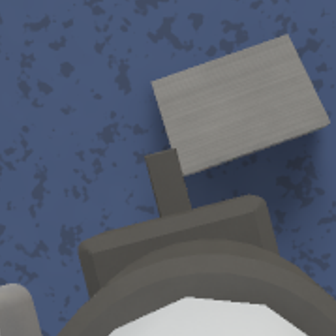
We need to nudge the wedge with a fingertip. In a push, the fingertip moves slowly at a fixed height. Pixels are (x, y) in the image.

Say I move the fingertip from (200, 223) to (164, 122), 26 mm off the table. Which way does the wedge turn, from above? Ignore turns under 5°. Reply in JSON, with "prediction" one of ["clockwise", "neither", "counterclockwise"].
{"prediction": "clockwise"}

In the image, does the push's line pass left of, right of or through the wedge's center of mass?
Left of it

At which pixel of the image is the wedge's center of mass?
(241, 117)

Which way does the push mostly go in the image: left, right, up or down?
up
